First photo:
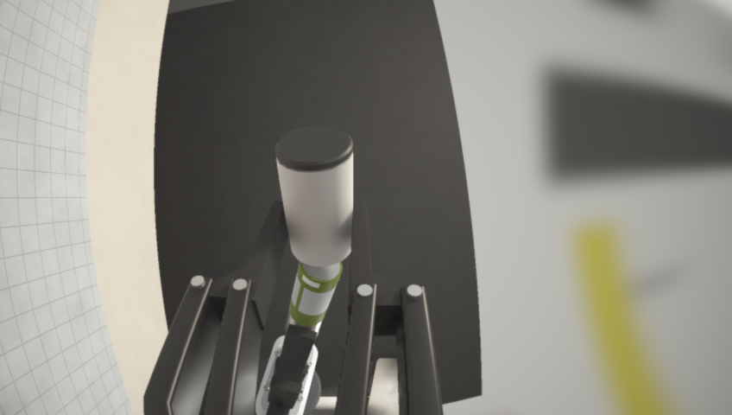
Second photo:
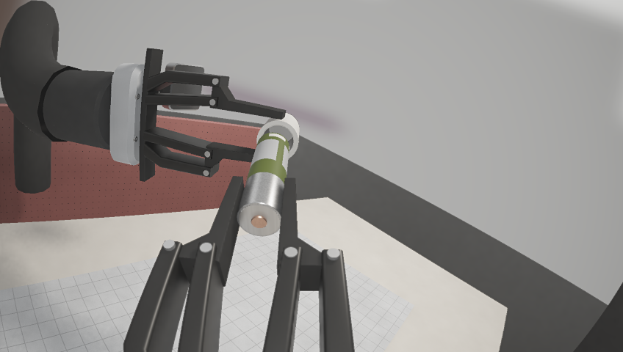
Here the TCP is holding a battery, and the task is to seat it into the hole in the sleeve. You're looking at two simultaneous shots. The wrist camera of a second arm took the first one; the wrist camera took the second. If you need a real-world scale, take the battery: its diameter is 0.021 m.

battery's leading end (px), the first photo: (321,264)
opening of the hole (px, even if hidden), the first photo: (321,242)
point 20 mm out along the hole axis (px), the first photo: (324,270)
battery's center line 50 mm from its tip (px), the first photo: (305,314)
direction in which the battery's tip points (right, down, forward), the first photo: [0.28, -0.71, -0.64]
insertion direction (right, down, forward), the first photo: [0.02, -0.77, -0.64]
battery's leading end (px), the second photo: (273,146)
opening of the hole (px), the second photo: (277,141)
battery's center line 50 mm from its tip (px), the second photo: (264,194)
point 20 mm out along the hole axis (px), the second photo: (274,148)
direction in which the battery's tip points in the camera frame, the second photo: [-0.02, -0.56, 0.83]
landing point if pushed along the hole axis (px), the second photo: (275,142)
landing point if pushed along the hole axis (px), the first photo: (319,245)
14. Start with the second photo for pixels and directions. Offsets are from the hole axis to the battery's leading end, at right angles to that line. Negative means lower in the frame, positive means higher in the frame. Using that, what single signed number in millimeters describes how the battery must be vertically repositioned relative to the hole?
+1 mm
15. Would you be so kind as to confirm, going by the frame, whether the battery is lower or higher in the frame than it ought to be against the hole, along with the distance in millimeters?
Lower, 1 mm
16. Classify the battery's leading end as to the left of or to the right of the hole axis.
left
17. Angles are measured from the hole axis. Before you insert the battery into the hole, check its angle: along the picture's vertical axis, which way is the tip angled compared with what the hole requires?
Up
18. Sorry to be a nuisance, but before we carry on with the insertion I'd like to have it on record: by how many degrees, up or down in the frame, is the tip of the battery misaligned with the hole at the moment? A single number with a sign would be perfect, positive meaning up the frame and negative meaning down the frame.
+15°
